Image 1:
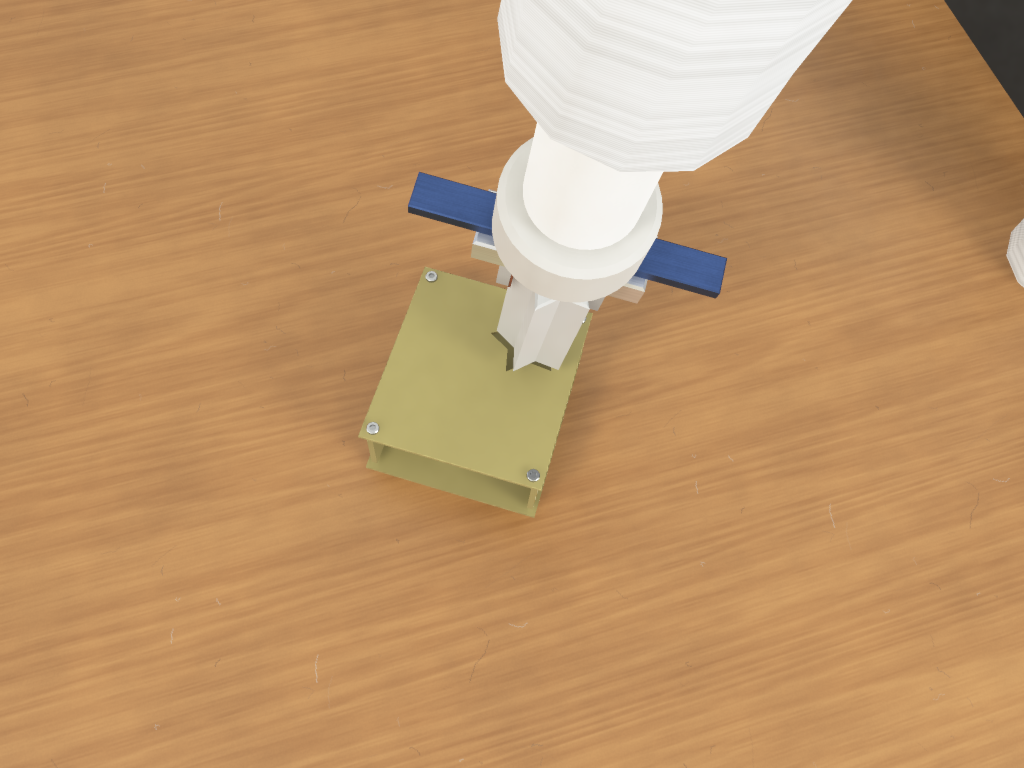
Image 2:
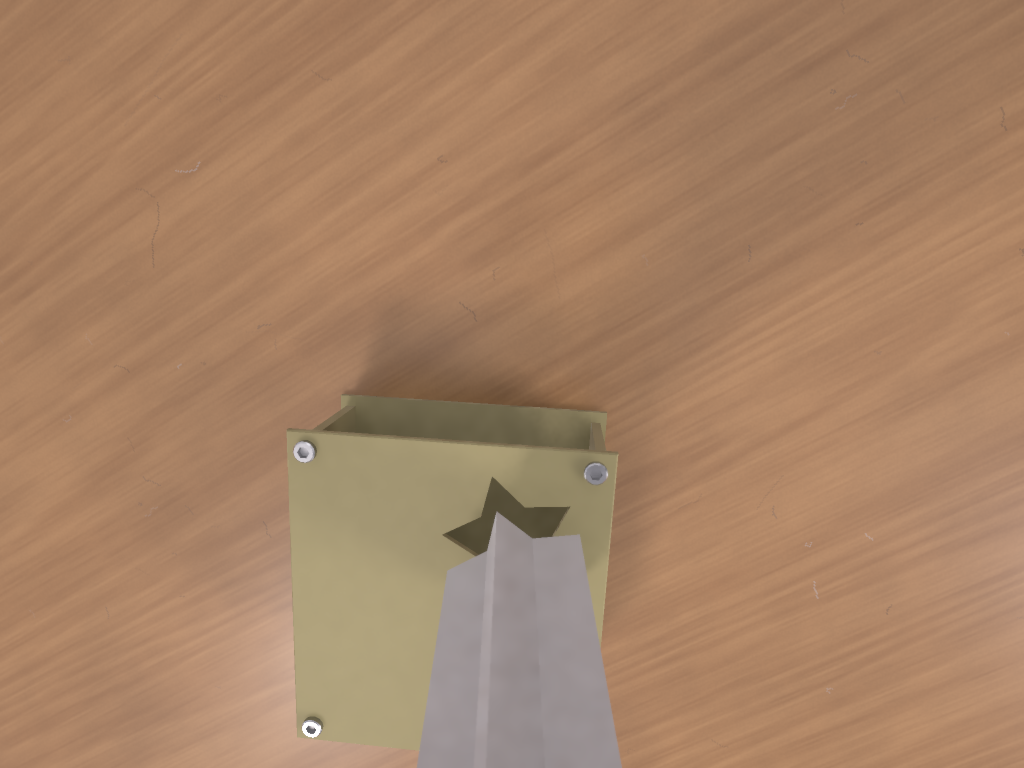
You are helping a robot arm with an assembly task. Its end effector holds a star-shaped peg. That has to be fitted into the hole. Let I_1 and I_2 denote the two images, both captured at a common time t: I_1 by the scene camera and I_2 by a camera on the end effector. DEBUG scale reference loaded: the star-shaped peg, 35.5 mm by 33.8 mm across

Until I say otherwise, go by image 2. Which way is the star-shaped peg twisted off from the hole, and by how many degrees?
Counterclockwise, 2°
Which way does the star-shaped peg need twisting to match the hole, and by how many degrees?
Clockwise, 2°
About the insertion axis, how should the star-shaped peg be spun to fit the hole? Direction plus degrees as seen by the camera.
CW 2°
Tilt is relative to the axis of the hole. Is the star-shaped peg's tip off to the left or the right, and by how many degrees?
The left, 6°
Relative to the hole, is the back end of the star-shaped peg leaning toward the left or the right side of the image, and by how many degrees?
Toward the right side, 6 degrees
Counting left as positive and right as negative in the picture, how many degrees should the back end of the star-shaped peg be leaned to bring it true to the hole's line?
6°
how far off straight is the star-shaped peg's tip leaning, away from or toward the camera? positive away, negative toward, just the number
-8°
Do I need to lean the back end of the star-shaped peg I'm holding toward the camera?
Yes.
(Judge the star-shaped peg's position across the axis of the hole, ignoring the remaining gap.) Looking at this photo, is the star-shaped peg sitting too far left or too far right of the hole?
It's sitting too far right.
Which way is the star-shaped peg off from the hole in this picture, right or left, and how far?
Right, 3.5 mm
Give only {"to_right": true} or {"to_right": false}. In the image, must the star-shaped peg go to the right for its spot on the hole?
{"to_right": false}
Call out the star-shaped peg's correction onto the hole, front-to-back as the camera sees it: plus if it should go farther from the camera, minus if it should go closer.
-2.6 mm
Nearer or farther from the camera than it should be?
farther
